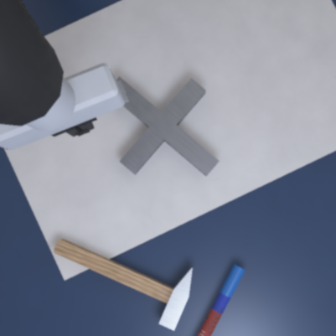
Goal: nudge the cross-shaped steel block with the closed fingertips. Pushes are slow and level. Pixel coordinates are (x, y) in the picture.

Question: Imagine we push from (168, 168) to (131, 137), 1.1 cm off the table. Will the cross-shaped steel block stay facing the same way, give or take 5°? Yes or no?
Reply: No
